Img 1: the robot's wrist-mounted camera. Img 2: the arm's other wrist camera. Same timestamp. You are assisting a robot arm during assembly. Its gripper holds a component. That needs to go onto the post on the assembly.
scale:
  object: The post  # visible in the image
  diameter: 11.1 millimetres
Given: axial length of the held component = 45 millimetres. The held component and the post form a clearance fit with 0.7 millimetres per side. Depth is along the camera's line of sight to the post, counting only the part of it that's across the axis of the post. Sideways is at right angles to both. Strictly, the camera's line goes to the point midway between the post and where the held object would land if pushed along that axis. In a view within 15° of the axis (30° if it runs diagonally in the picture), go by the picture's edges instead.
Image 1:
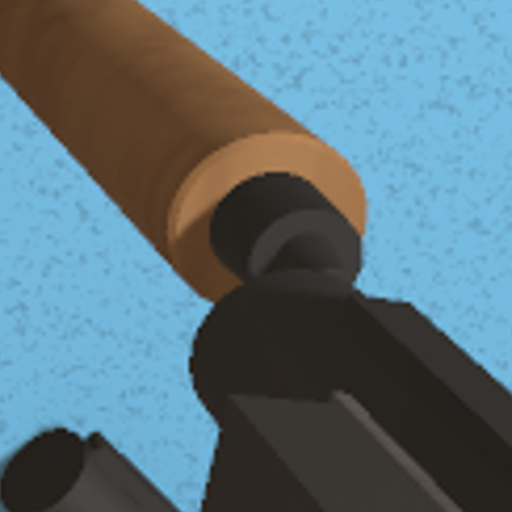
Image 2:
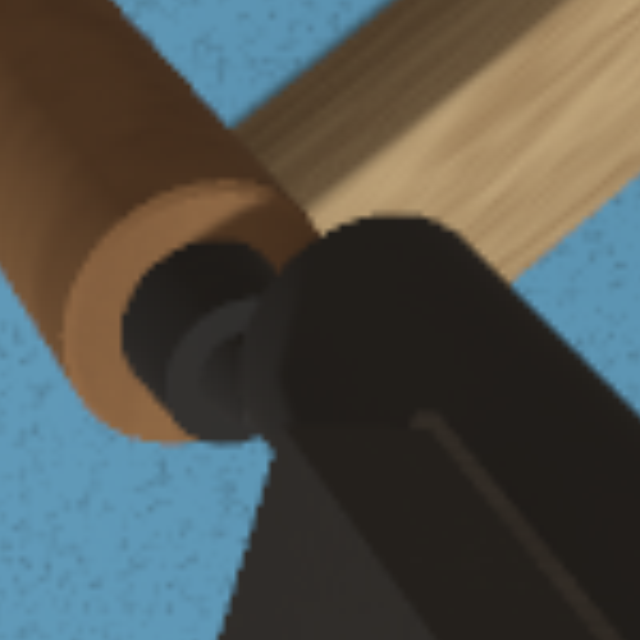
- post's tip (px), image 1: (333, 285)
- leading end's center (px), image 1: (284, 353)
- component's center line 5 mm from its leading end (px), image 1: (312, 383)
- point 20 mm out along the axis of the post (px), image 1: (464, 406)
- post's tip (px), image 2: (270, 410)
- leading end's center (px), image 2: (366, 341)
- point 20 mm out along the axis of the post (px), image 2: (398, 588)
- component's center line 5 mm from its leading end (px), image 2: (399, 380)
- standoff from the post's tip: 2 mm
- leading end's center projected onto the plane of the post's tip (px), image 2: (352, 325)
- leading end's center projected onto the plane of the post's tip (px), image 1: (273, 341)
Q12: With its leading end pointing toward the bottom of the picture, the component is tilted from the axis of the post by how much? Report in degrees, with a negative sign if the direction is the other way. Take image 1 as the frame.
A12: -0.6
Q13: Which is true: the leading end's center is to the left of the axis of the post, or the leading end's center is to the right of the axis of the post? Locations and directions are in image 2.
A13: right
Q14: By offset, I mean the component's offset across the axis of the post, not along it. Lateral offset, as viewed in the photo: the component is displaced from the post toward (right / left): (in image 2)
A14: Right
